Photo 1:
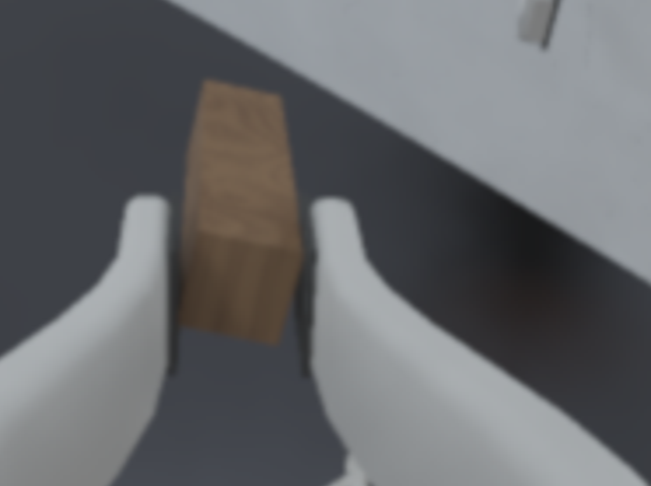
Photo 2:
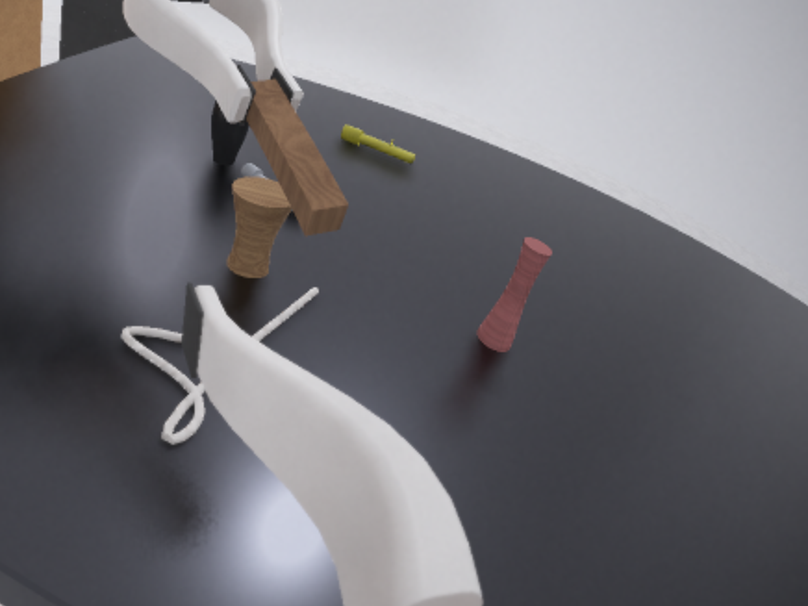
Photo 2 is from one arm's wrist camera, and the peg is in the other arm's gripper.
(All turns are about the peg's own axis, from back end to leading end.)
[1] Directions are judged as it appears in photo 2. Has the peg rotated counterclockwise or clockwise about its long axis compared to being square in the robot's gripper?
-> counterclockwise
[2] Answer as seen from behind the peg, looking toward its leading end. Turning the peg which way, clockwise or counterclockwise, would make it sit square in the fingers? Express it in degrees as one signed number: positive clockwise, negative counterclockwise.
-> -12
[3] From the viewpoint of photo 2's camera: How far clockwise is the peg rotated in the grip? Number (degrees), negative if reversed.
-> -12
